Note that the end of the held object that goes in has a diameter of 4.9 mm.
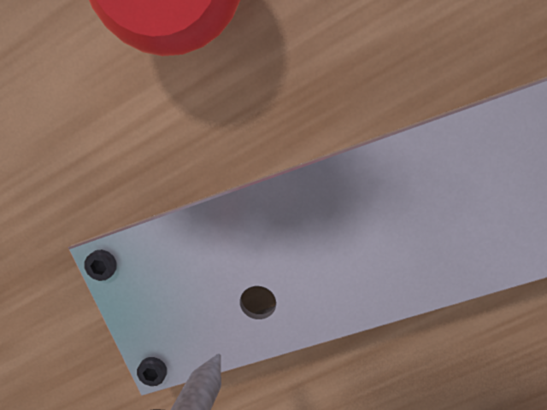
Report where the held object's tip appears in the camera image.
(218,355)
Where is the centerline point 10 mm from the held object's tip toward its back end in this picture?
(199,393)
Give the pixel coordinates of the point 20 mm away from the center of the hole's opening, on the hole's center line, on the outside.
(245,356)
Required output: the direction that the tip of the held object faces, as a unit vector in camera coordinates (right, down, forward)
[0.17, -0.26, 0.95]
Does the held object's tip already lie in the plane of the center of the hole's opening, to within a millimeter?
no
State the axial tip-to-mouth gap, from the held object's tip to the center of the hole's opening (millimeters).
23
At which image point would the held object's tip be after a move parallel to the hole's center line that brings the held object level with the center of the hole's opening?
(238,293)
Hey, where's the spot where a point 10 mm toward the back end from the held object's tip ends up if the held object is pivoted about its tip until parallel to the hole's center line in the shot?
(206,394)
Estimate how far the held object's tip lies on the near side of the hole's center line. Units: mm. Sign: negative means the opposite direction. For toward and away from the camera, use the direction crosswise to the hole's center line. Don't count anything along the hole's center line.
1
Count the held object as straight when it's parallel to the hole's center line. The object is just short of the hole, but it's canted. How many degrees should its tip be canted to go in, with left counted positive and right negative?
+5°
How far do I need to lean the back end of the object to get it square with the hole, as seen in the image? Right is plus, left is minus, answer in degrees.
5°
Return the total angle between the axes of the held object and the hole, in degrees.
6
